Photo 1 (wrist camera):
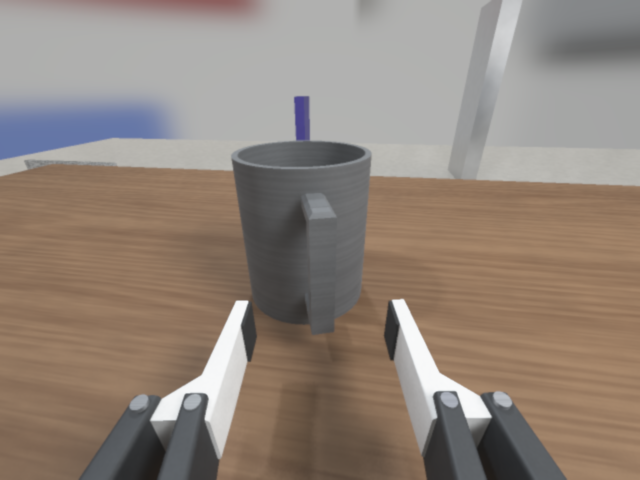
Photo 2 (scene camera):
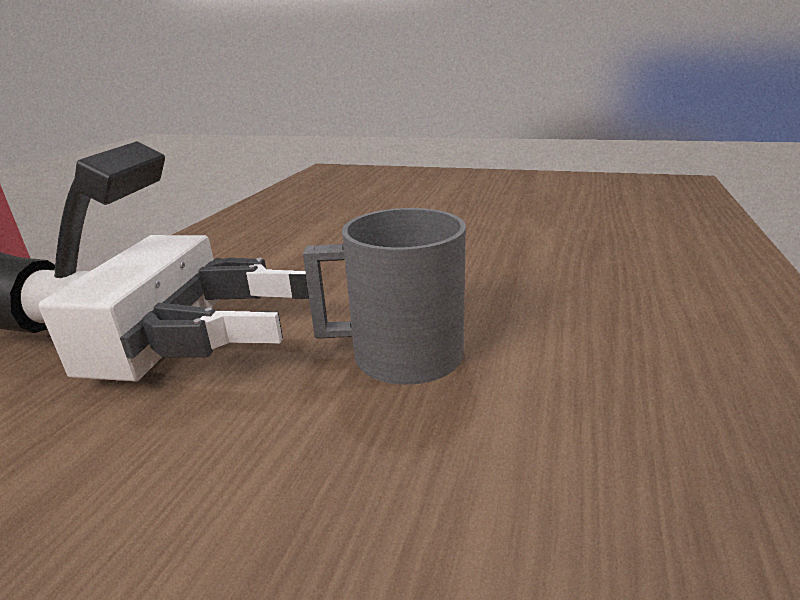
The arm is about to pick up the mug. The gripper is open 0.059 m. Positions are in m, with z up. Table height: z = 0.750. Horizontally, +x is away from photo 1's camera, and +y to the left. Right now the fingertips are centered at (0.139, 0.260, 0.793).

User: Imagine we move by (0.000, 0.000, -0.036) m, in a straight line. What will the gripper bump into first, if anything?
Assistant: The table

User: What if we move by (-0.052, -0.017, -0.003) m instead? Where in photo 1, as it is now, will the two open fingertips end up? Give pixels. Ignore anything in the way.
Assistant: (276, 455) and (478, 453)
